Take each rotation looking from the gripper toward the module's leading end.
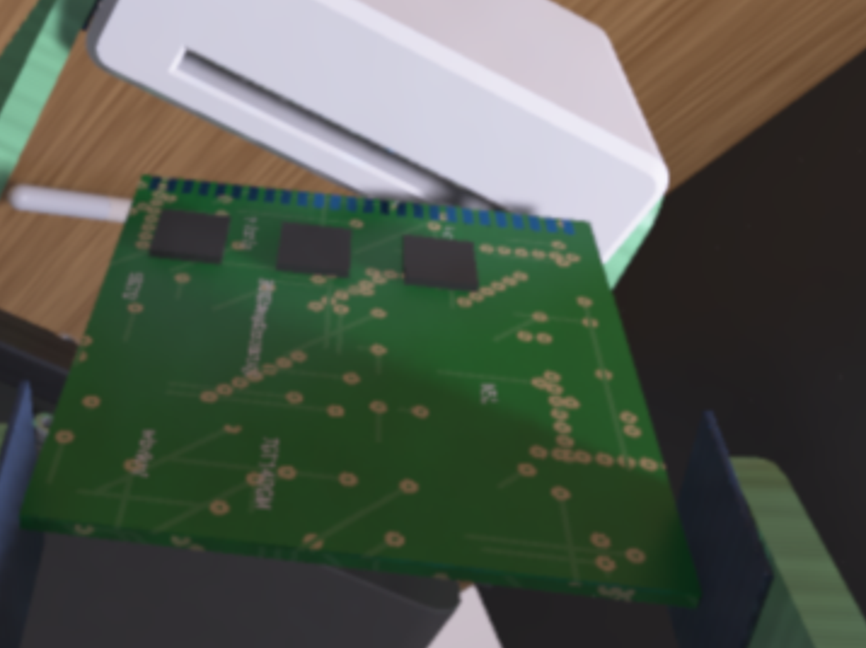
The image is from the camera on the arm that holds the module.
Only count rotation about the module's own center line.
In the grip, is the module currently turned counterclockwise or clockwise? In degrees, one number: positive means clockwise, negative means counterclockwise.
3

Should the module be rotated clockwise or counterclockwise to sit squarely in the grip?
Counterclockwise
